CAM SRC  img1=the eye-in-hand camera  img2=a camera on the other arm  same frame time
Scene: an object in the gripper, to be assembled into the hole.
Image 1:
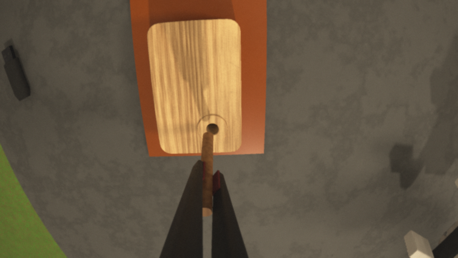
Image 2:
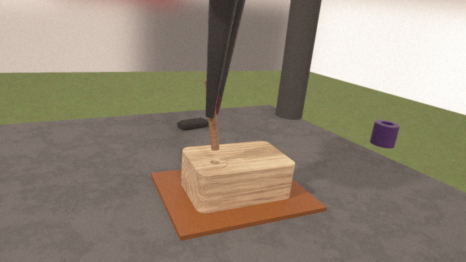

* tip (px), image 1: (208, 136)
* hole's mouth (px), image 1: (212, 129)
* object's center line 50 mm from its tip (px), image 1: (204, 207)
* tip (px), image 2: (215, 148)
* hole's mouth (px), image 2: (215, 161)
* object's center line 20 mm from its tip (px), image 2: (212, 123)
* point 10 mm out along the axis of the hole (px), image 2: (216, 149)
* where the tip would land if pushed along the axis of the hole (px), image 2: (214, 160)
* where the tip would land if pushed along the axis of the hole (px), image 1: (208, 129)

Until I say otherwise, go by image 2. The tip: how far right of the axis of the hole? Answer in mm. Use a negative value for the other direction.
-0.7

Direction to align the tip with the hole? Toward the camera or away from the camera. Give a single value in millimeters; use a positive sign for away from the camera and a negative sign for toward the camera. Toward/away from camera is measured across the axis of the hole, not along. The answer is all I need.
-1.9

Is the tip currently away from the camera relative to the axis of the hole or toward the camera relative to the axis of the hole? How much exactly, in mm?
away, 1.9 mm

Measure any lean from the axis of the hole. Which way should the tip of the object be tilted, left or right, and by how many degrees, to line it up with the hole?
Left, 9 degrees

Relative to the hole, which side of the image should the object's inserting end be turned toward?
Left

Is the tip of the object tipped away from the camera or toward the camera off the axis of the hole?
away

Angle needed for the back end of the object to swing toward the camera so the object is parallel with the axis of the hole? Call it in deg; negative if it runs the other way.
-4
